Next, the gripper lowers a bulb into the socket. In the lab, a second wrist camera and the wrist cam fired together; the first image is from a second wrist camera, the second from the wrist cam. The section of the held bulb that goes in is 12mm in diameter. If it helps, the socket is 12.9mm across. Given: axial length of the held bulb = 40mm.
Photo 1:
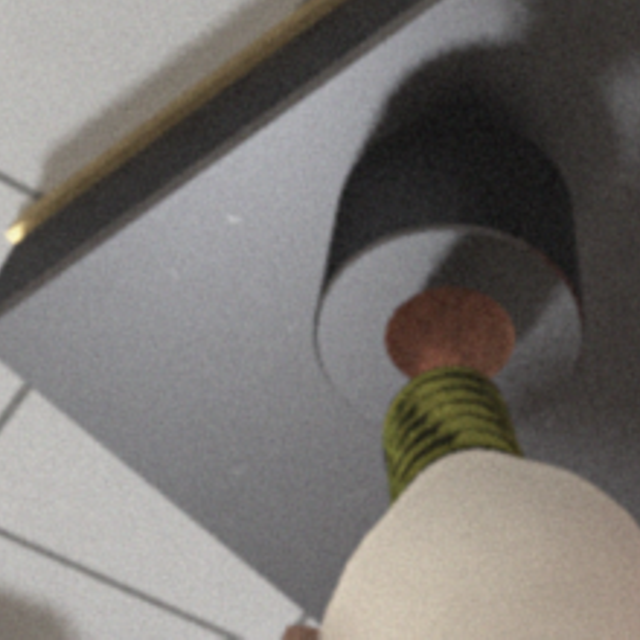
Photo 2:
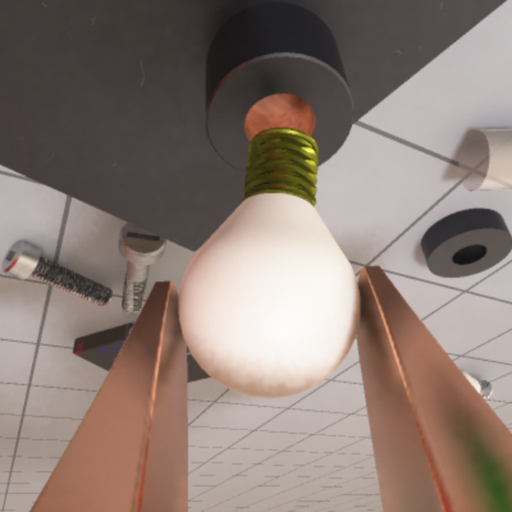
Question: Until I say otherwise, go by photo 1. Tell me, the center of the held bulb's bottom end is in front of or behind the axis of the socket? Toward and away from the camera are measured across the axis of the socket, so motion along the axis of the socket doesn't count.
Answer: Behind
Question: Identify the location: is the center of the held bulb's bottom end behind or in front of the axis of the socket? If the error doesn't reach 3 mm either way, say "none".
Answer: none
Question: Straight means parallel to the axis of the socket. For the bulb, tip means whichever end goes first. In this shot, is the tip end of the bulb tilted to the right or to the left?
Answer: It's tilted to the left.
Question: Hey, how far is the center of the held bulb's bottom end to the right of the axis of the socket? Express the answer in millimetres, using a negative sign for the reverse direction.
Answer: -0.1
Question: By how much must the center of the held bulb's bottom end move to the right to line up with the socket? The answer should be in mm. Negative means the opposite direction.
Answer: 0.1
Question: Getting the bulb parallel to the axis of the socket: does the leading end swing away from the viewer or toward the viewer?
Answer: Toward
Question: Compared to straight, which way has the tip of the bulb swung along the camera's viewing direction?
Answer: Away from the camera
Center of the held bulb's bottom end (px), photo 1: (444, 423)
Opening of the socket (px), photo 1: (449, 339)
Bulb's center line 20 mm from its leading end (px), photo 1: (485, 601)
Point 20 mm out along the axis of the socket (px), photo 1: (440, 539)
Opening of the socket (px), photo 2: (280, 125)
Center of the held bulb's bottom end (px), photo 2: (284, 147)
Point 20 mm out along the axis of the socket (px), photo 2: (291, 207)
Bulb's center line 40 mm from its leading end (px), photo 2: (261, 393)
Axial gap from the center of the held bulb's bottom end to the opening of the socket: 7.9 mm
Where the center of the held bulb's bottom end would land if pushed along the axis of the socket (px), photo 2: (280, 117)
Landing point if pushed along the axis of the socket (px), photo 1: (448, 352)
